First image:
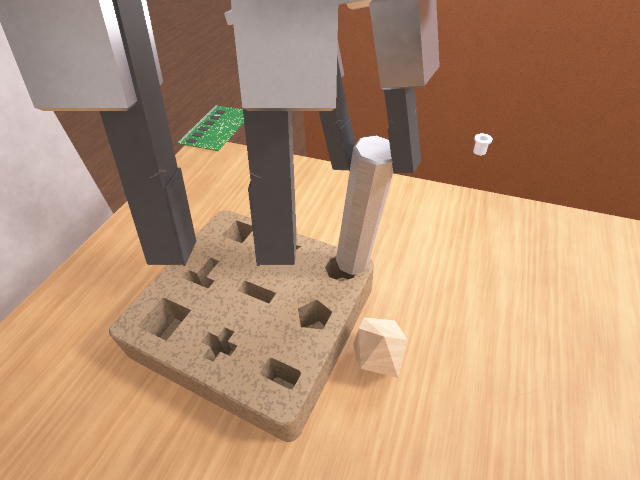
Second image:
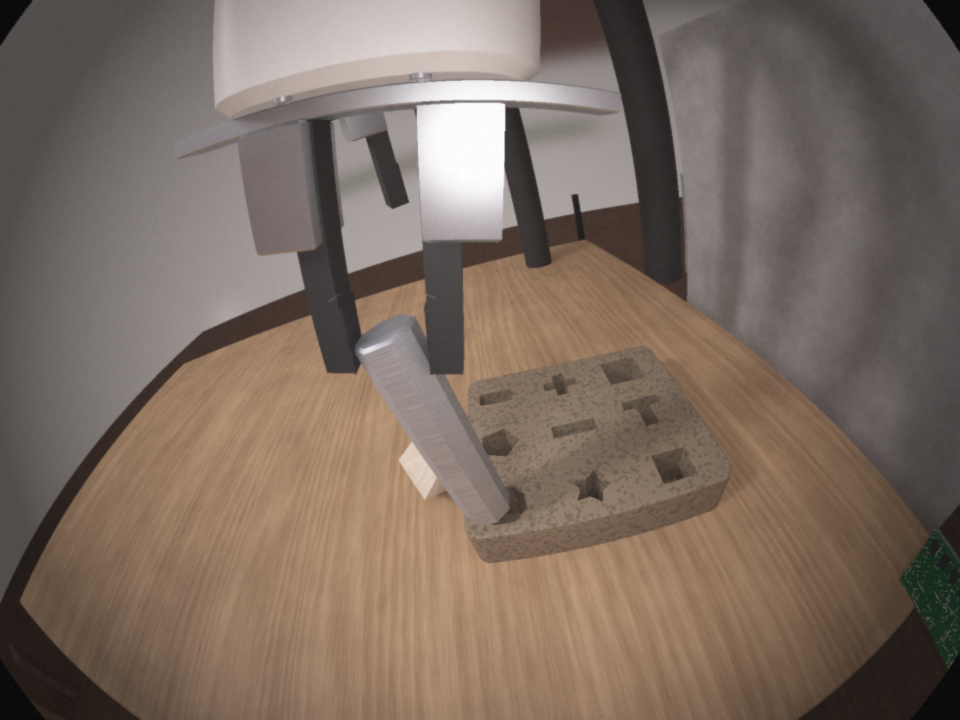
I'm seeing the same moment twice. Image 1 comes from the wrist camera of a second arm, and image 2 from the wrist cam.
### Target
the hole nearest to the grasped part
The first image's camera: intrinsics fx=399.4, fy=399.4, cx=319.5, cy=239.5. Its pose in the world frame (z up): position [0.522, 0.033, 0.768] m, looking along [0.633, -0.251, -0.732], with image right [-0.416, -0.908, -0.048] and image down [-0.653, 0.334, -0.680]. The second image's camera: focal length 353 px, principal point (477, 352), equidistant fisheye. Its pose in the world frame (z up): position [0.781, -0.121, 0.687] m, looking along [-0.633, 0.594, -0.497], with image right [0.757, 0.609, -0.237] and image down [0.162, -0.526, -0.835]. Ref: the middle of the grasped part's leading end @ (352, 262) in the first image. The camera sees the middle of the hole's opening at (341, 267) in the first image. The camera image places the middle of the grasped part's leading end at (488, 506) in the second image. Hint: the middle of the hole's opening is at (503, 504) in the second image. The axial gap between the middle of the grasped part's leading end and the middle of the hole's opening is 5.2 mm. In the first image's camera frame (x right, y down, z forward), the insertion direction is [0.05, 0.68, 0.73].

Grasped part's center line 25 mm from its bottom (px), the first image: (356, 241)
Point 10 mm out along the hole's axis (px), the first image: (341, 258)
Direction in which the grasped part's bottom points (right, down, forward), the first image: [-0.06, 0.63, 0.78]
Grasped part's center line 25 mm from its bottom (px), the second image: (470, 478)
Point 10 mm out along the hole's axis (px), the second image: (499, 493)
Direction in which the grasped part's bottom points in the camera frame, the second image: [0.36, 0.81, 0.46]
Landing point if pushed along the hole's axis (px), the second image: (490, 512)
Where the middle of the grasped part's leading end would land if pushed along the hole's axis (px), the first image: (352, 266)
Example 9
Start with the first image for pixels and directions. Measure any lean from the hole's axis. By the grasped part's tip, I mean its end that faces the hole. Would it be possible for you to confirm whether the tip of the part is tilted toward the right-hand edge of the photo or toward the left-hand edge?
It is tilted toward the left-hand edge.
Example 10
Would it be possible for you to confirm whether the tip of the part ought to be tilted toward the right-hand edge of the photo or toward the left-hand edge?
It ought to be tilted toward the right-hand edge.
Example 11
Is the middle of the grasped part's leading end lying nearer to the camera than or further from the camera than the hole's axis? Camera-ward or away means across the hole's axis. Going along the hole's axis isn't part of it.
Further
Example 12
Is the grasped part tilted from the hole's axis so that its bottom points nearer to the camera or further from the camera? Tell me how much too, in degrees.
4 deg further
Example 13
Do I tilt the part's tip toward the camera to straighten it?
Yes.
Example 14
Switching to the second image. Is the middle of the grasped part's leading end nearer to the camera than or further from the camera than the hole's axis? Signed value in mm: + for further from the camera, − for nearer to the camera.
-2
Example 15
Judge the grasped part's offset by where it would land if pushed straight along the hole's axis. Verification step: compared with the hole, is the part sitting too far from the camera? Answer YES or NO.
NO
